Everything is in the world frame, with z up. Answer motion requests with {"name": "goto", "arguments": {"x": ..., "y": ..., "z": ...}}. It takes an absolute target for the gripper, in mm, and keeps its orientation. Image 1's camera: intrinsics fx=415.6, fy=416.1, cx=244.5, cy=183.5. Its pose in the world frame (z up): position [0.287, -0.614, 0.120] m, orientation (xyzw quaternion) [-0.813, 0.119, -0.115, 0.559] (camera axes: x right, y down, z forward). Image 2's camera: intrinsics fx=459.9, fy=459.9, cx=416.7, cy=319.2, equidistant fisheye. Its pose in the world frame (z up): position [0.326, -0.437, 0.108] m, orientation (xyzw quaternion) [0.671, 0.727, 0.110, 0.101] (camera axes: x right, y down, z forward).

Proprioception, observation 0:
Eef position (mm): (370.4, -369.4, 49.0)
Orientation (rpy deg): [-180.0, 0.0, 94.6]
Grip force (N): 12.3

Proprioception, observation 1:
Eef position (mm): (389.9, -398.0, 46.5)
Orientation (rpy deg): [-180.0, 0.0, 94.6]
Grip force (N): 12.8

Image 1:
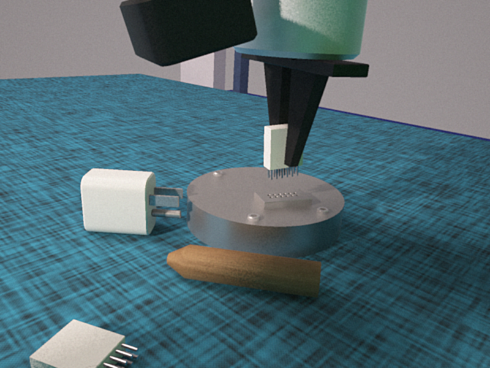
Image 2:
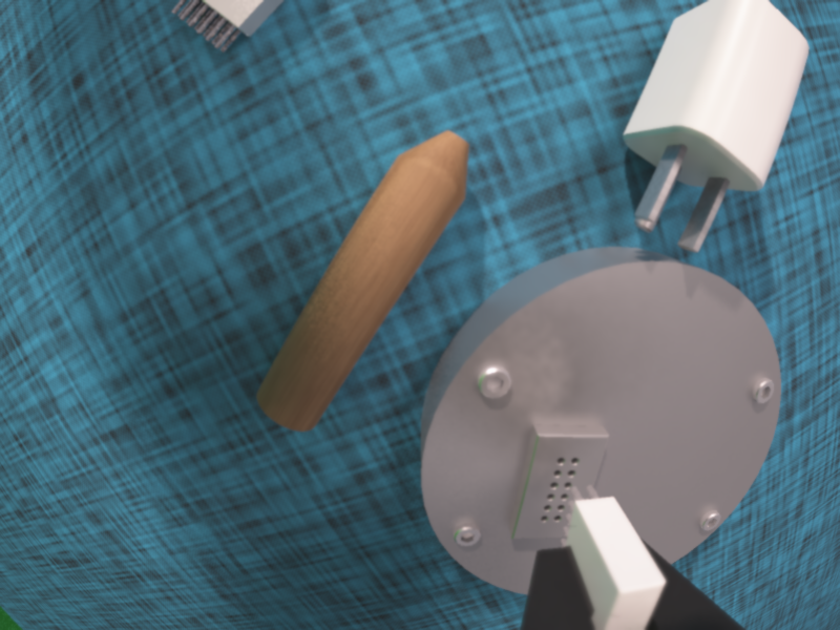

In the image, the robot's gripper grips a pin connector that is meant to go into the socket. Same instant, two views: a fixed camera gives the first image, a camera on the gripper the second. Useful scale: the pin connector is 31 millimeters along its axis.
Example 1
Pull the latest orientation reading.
[-180.0, 0.0, 94.6]
